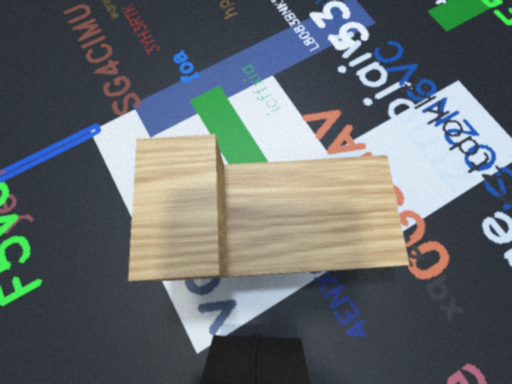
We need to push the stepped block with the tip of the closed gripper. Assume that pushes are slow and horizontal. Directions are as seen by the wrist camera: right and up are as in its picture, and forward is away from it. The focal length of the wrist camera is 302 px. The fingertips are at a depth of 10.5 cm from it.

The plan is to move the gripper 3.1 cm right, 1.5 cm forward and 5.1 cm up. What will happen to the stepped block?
It slides, and turns counterclockwise by about 35° (seen from above).
